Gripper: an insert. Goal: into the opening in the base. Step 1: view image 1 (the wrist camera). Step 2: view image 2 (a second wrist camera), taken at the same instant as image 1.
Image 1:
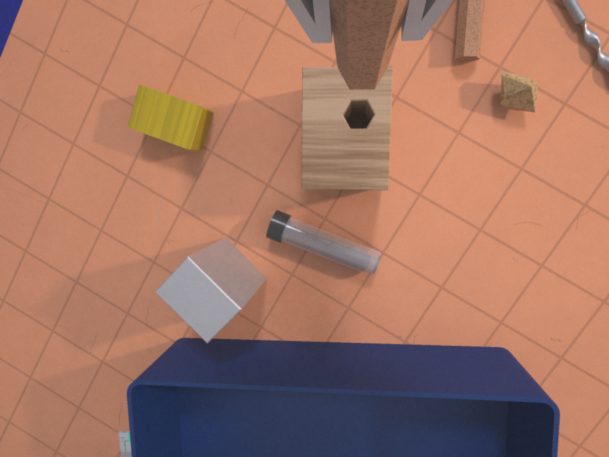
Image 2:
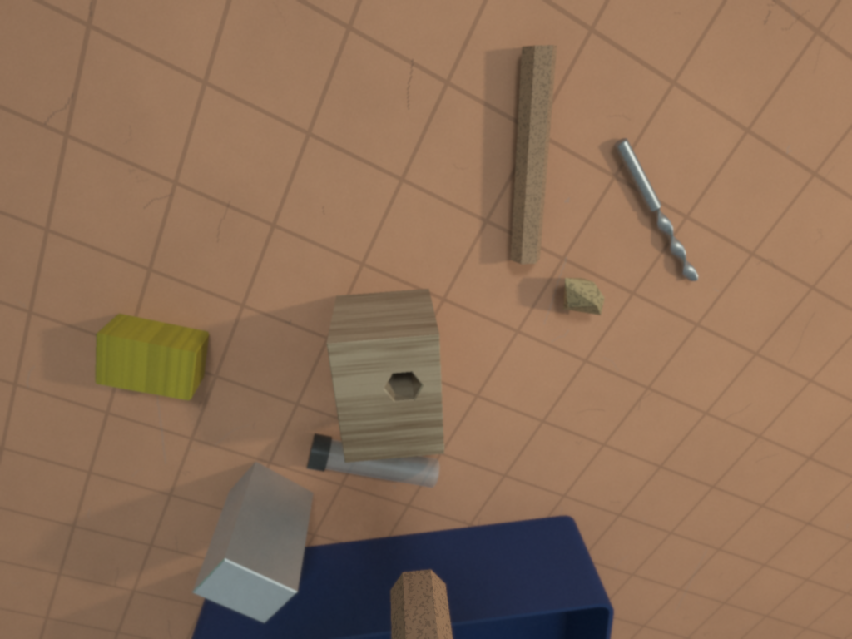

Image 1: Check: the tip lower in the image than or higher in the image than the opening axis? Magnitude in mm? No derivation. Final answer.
0.0 mm
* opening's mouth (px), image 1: [358, 114]
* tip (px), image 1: [362, 67]
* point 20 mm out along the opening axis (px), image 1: [359, 107]
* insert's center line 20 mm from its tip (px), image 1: [364, 42]
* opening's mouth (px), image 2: [403, 387]
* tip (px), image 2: [418, 587]
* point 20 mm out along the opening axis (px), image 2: [405, 417]
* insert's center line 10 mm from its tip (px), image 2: [421, 627]
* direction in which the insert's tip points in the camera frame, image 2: [-0.08, -0.42, 0.90]
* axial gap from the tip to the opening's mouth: 88.3 mm
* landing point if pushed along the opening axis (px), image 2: [403, 387]
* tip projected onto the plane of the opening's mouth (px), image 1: [358, 114]
